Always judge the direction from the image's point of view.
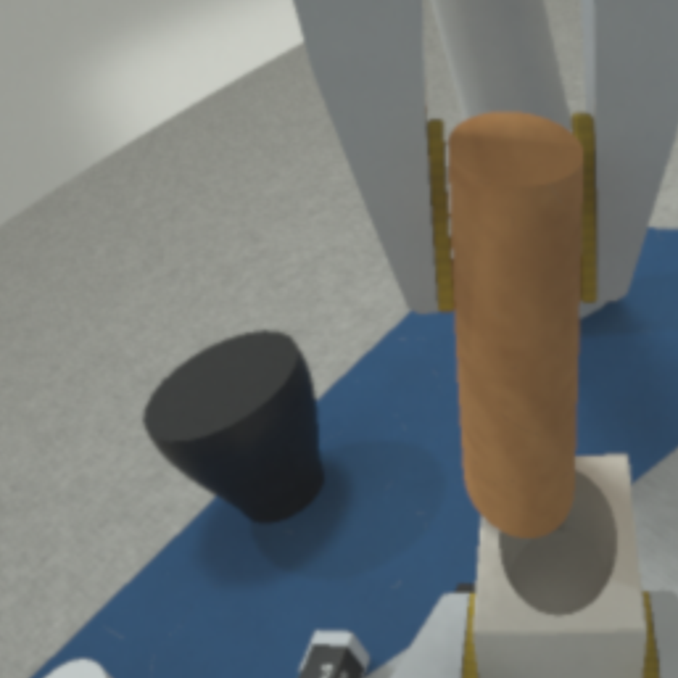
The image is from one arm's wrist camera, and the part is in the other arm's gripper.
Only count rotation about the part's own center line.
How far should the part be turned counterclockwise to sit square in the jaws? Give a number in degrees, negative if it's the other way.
-2.8

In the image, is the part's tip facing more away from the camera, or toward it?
Away
